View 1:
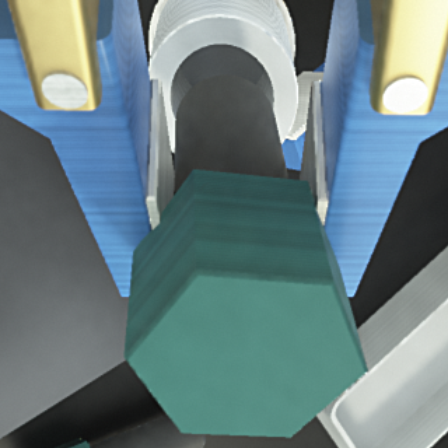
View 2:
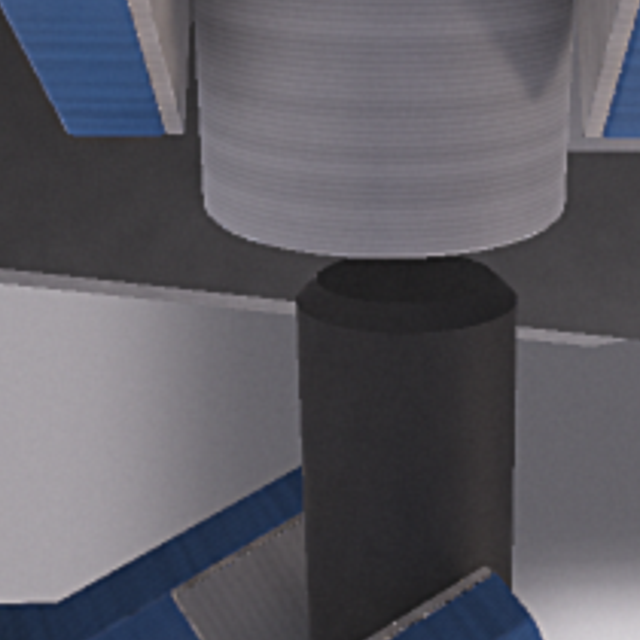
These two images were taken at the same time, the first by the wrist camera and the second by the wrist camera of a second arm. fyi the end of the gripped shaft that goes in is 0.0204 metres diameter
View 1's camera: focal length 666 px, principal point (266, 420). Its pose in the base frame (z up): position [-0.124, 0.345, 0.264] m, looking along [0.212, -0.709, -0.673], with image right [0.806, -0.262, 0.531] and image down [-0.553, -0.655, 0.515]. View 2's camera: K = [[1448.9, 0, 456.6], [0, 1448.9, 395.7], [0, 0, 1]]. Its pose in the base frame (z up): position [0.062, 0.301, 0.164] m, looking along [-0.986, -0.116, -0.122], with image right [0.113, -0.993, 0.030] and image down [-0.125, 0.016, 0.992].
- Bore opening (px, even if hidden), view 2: (385, 202)
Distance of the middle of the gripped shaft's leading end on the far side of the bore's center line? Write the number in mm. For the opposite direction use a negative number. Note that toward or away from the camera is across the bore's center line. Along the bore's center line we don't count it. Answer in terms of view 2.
0
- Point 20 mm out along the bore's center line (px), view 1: (222, 143)
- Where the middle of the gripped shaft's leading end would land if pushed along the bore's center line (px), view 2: (406, 202)
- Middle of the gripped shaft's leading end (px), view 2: (406, 276)
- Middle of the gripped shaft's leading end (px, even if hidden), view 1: (225, 123)
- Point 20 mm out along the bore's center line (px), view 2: (385, 406)
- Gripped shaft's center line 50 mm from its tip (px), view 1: (239, 264)
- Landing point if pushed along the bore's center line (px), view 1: (225, 109)
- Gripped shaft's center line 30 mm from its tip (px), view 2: (409, 566)
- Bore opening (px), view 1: (222, 100)
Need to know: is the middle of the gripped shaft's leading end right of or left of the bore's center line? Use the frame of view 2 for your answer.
Right
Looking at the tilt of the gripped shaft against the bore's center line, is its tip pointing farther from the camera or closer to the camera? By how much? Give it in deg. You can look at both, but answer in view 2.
Farther, 2°
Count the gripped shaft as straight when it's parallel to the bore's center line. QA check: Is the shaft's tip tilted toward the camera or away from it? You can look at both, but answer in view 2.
The tip is tilted 2° away from the camera.
